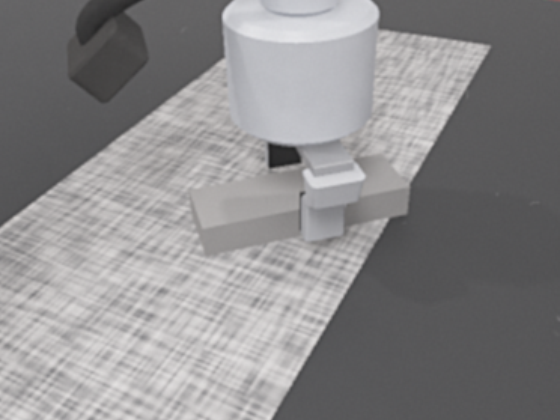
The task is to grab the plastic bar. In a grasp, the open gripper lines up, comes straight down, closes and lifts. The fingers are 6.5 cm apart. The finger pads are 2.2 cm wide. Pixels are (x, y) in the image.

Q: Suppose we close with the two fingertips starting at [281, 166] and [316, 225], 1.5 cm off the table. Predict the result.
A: It's held firmly, and lifts cleanly.
